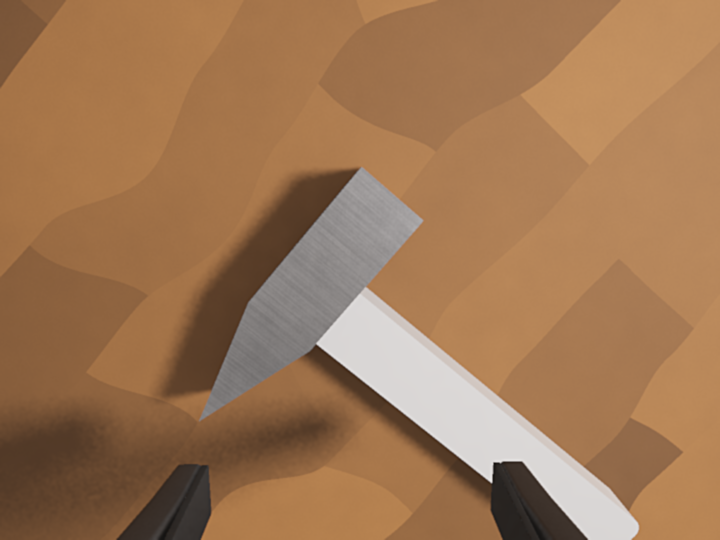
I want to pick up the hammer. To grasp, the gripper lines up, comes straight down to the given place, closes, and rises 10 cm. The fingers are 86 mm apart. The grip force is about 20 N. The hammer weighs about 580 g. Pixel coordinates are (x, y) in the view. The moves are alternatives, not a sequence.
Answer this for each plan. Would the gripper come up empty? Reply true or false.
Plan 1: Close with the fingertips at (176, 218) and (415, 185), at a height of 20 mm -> true
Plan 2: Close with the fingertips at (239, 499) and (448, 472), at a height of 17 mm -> true
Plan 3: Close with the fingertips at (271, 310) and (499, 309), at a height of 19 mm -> true
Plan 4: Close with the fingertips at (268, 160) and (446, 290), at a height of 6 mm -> false
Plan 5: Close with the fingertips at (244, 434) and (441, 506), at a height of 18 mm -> true
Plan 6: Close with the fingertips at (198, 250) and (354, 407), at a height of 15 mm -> false
